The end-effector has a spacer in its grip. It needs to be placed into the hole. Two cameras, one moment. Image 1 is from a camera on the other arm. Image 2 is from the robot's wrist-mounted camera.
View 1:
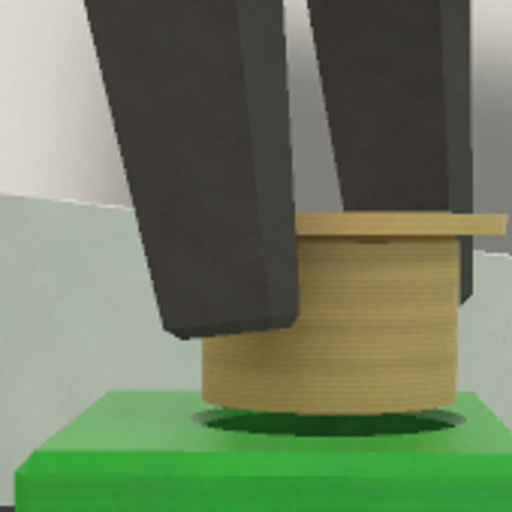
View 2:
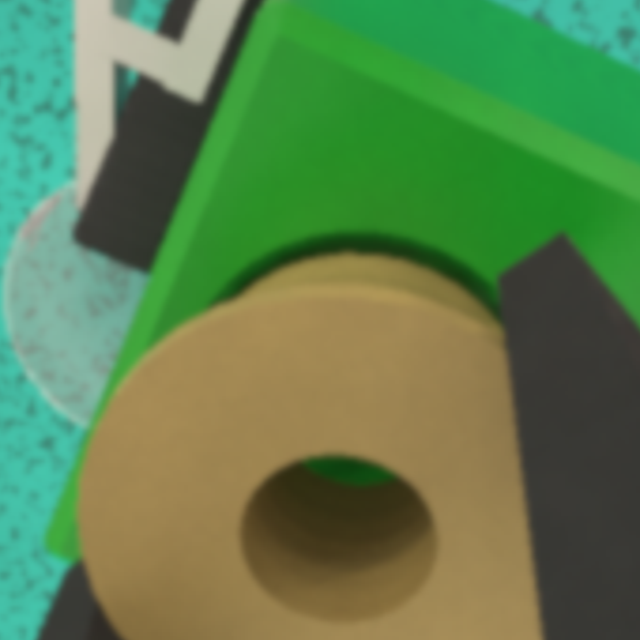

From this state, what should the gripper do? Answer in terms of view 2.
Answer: It's lined up and straight, so guide it straight in.
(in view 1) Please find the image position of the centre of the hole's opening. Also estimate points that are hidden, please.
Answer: (328, 417)
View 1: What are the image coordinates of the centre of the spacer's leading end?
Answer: (328, 398)
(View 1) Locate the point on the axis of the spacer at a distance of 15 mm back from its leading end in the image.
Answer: (330, 247)
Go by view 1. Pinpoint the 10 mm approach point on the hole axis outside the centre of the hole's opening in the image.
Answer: (328, 318)
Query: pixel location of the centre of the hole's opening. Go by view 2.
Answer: (361, 399)
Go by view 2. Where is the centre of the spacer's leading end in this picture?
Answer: (358, 411)
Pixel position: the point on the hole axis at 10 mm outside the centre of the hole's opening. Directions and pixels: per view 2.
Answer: (351, 462)
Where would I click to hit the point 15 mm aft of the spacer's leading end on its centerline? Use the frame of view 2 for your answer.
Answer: (342, 513)
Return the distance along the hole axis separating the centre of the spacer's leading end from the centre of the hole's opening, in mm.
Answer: 2 mm
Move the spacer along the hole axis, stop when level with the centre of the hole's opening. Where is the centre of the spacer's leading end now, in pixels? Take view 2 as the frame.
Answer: (360, 399)
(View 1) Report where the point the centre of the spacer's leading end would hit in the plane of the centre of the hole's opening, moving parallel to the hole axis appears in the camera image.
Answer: (328, 417)
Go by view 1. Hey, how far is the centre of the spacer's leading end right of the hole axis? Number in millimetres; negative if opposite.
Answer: 0
